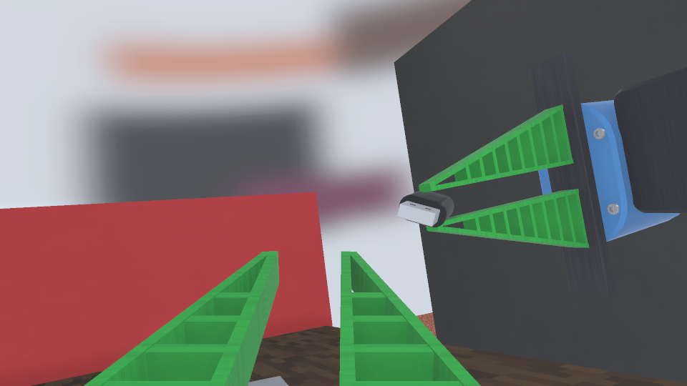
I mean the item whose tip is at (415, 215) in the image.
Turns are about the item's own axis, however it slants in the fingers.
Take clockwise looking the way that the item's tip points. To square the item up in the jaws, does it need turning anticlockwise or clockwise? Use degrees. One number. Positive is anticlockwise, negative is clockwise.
-24.8

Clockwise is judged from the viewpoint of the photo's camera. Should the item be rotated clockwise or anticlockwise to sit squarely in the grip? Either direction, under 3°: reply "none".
anticlockwise

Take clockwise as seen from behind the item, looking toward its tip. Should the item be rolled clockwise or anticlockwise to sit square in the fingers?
clockwise

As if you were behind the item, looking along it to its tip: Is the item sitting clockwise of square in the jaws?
no
